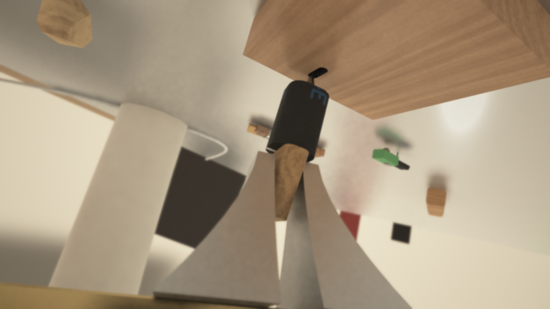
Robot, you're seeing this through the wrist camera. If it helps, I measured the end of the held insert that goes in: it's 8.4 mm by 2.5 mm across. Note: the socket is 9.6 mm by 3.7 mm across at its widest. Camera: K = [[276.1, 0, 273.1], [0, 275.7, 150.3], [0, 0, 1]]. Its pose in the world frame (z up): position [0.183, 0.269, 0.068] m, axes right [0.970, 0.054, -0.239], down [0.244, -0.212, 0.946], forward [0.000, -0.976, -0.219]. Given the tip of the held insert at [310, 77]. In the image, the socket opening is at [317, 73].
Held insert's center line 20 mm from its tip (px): [297, 124]
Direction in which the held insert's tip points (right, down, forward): [0.27, -0.90, 0.33]
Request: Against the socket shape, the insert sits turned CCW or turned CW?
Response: CCW
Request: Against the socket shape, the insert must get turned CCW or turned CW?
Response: CW
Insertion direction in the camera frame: [0.24, -0.95, 0.22]
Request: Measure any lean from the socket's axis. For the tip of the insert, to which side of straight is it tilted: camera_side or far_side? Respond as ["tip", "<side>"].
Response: ["tip", "far_side"]
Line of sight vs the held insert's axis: 54°
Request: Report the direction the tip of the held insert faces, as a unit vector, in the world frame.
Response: [0.04, -0.12, -0.99]
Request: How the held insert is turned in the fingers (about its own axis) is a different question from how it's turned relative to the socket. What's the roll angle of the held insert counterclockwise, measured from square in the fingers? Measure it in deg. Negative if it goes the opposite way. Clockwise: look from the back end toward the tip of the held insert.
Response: -1
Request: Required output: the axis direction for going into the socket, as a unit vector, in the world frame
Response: [0.00, 0.00, -1.00]
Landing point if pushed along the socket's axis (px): [310, 76]
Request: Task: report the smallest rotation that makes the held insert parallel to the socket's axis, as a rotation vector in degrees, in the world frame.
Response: [7, 2, 0]
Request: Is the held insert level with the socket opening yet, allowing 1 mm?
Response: Yes
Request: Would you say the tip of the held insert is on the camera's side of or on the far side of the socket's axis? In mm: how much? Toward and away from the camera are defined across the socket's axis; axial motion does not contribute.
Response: 3.3 mm to the far side
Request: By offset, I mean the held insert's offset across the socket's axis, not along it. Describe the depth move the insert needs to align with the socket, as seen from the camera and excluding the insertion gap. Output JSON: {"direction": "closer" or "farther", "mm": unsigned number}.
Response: {"direction": "closer", "mm": 3.3}
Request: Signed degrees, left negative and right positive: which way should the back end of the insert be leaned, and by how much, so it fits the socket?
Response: +2°
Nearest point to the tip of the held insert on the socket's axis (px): [317, 73]
